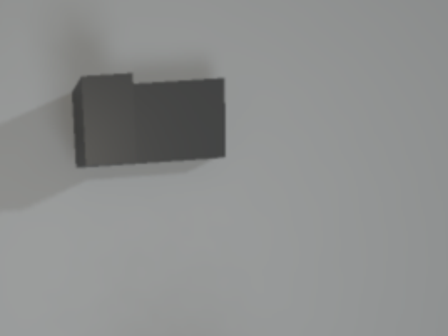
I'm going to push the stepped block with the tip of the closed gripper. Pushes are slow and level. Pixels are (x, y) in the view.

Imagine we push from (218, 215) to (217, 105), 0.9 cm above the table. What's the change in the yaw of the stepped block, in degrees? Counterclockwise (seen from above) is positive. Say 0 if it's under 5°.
30
